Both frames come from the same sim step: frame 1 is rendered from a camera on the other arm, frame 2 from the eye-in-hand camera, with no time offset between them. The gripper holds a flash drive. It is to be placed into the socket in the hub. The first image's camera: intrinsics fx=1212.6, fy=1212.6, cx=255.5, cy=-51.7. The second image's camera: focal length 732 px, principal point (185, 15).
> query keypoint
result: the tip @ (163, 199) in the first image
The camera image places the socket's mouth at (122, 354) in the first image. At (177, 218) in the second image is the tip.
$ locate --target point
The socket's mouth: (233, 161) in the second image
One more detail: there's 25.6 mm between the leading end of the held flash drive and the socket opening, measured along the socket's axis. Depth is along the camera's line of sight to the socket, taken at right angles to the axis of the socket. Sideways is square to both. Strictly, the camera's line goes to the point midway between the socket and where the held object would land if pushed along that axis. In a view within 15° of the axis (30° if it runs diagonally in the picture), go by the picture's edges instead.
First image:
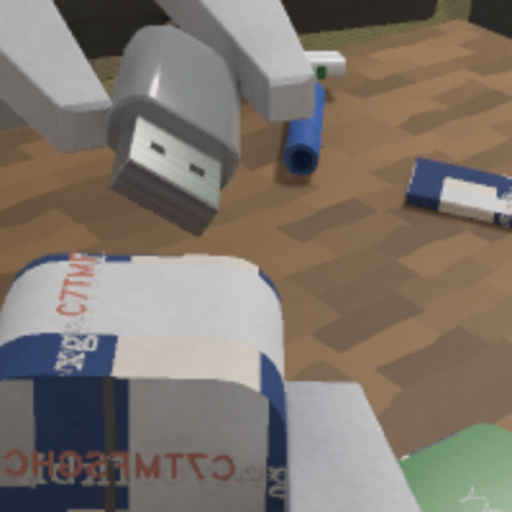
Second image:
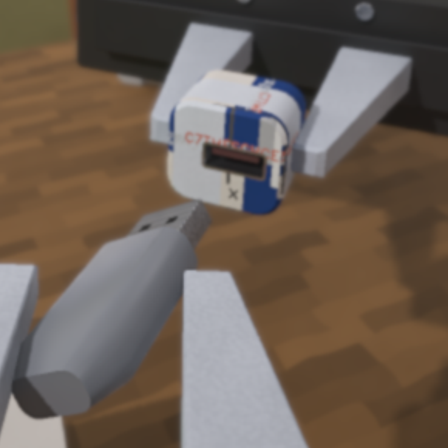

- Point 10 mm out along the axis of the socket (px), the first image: (132, 292)
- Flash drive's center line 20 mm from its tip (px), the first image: (175, 119)
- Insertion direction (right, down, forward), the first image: [0.00, 0.29, -0.96]
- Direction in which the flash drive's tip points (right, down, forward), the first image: [0.00, 0.31, -0.95]
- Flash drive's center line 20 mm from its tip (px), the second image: (126, 289)
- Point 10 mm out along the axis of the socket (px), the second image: (217, 185)
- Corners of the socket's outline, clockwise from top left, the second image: (205, 144), (264, 156), (262, 178), (204, 165)
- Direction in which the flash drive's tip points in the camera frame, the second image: [0.36, -0.26, 0.90]
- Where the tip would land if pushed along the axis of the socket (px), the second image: (224, 150)
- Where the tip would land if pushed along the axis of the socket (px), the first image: (144, 336)
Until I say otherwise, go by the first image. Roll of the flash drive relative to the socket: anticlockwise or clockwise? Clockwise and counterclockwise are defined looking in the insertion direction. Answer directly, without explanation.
Anticlockwise
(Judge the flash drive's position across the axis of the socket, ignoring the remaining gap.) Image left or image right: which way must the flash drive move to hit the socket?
Image left
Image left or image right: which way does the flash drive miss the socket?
Image right
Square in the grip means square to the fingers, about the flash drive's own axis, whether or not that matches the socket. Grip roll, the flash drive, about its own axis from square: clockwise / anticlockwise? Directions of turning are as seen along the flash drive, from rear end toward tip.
Anticlockwise
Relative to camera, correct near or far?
Far
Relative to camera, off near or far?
Near
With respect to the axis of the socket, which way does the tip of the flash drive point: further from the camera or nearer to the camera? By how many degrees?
1° further
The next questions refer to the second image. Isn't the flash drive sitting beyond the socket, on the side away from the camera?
No
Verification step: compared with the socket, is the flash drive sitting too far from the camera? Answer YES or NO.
NO
